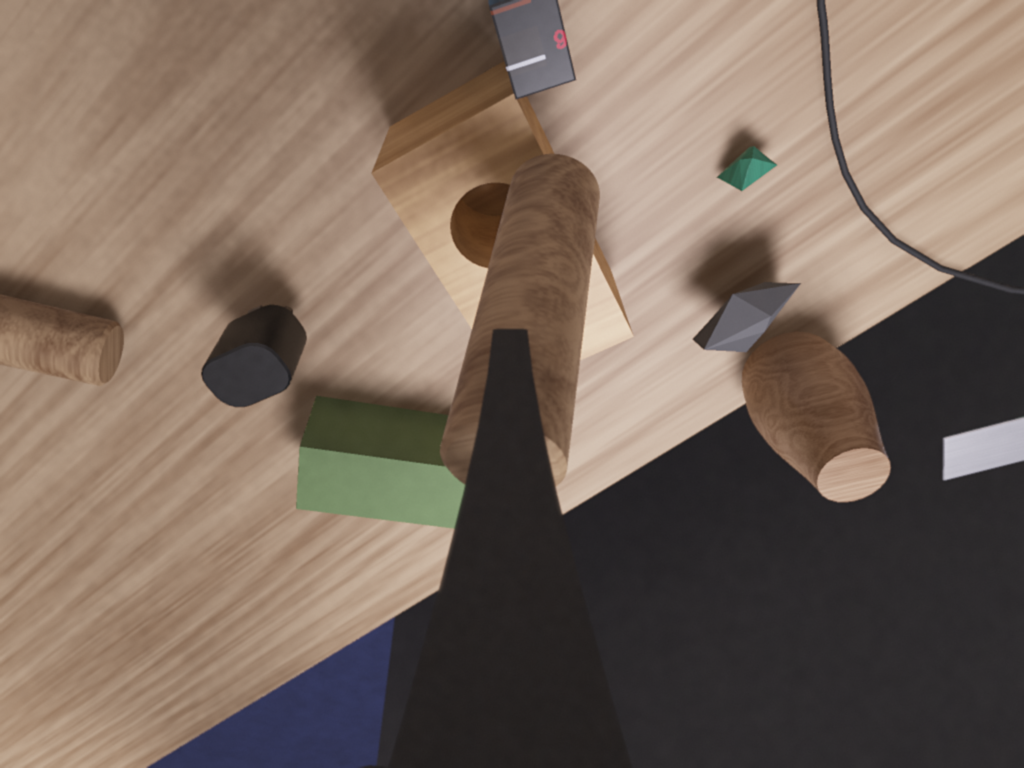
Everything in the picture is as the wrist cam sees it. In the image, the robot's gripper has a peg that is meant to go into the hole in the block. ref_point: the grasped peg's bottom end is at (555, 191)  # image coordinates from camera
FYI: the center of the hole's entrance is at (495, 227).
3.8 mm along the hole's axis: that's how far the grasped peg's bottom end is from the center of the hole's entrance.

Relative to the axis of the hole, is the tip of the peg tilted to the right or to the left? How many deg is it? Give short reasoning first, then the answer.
Tip at (555, 191)
50 mm back along its center line: (533, 304)
If it were straight, that would be at (572, 264)
The difference has a component of 42.9 px to the left
At about 4.06 px/mm, that's 42.9 / 4.06 = 10.6 mm
Its back end leans asin(10.6 / 50) = 12° that way, so its tip points to the right
Answer: 12° right
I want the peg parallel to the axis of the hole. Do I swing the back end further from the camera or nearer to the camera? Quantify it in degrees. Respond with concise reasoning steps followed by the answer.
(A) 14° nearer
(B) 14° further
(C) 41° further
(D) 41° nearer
If it were straight, the peg would be seen about 20° from end-on
It's seen about 34° from end-on
Its back end leans 34 - 20 = 14° further from the camera, so its tip points nearer to the camera
Answer: A
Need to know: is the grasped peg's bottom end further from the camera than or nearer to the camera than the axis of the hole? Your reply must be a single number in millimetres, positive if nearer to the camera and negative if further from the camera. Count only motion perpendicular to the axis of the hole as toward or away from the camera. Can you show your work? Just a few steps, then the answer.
Tip at (555, 191), hole at (495, 227)
Gap along the axis ≈ 3.8 mm
Pushed straight in, it lands at (554, 187)
Its miss has a component of 31.5 px nearer to the camera
Scale that way ≈ 3.12 px/mm
Offset = 31.5 / 3.12 = 10.1 mm
Answer: 10.1
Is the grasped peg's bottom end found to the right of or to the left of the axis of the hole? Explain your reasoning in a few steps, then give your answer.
Tip at (555, 191), hole at (495, 227)
Gap along the axis ≈ 3.8 mm
Pushed straight in, it lands at (554, 187)
Its miss has a component of 62.9 px to the right
Scale that way ≈ 3.26 px/mm
Offset = 62.9 / 3.26 = 19.3 mm
Answer: right
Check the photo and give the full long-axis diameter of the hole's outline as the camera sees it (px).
91
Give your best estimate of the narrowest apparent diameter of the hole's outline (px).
86
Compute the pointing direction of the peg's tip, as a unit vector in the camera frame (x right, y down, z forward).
[0.15, -0.75, 0.65]
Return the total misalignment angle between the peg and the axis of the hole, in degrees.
18
